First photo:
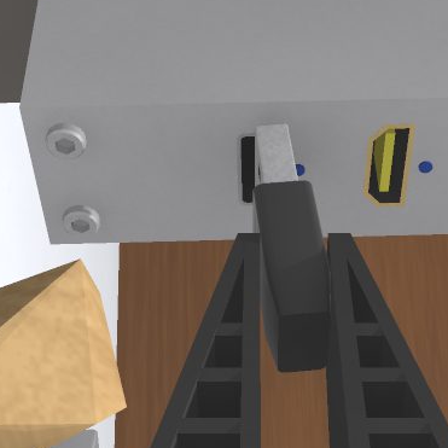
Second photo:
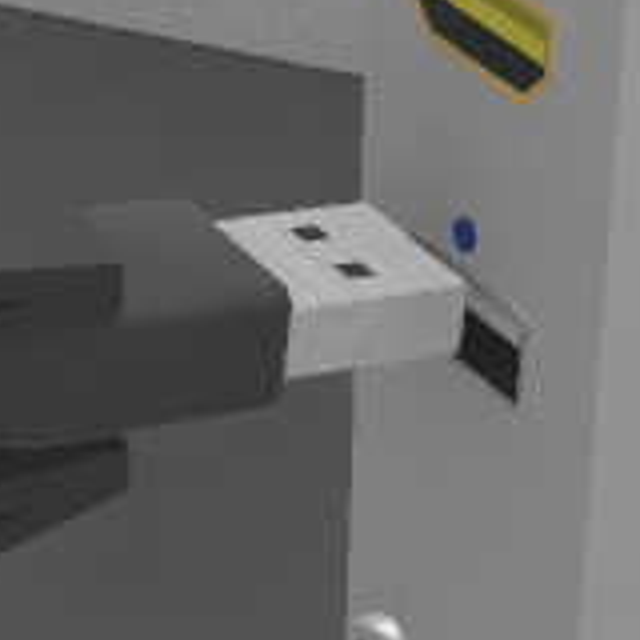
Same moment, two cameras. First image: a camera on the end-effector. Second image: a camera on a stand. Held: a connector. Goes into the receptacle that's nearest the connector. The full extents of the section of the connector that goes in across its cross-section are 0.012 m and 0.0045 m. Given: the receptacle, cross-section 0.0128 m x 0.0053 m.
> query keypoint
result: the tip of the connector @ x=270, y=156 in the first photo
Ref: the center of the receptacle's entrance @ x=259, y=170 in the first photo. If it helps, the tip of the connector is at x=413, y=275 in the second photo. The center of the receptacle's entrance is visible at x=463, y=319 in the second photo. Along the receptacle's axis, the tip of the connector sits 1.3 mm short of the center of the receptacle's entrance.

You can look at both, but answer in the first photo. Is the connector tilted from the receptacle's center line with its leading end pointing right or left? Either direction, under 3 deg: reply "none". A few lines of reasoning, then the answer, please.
Leading end at x=270, y=156
30 mm back along its center line: x=299, y=322
If it were straight, that would be at x=279, y=322
The difference has a component of 20.2 px right
At about 8.18 px/mm, that's 20.2 / 8.18 = 2.5 mm
Its tail end leans asin(2.5 / 30) = 5° that way, so its leading end points left
Answer: left
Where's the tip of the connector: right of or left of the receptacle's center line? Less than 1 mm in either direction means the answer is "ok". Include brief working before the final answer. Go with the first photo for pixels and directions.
Leading end at x=270, y=156, receptacle at x=259, y=170
Gap along the axis ≈ 1.3 mm
Pushed straight in, it lands at x=270, y=150
Its miss has a component of 11.3 px right
Scale that way ≈ 7.04 px/mm
Offset = 11.3 / 7.04 = 1.6 mm
Answer: right
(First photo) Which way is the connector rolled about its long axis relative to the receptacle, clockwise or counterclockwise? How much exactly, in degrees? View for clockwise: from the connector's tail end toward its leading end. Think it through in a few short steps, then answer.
Across its leading end, its midline runs from x=254, y=158 to x=286, y=155
Matched to the receptacle, that would run from x=254, y=158 to x=286, y=155
So it's rolled about 0°
Answer: 0 deg
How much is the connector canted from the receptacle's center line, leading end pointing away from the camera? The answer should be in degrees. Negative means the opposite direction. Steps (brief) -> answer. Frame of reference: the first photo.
If it were straight, the connector would be seen about 42° from end-on
It's seen about 43° from end-on
Its tail end leans 43 - 42 = 1° away from the camera, so its leading end points towards the camera
Answer: -1
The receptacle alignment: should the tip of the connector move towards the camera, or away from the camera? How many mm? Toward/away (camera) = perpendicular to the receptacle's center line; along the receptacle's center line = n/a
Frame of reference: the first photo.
away, 3.6 mm
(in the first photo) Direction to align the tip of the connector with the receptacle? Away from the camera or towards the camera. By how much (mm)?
away, 3.6 mm
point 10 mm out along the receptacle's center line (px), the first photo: x=262, y=219
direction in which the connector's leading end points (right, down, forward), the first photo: [-0.11, -0.77, 0.63]
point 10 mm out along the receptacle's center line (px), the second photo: x=310, y=354
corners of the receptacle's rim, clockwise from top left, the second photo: x=410, y=234, x=523, y=324, x=517, y=407, x=406, y=315
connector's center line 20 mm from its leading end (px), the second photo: x=105, y=319
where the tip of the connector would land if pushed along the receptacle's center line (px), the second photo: x=432, y=271
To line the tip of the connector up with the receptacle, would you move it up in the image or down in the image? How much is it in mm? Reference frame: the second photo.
down, 3.1 mm
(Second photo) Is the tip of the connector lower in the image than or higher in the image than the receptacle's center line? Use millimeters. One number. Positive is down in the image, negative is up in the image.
-3.1
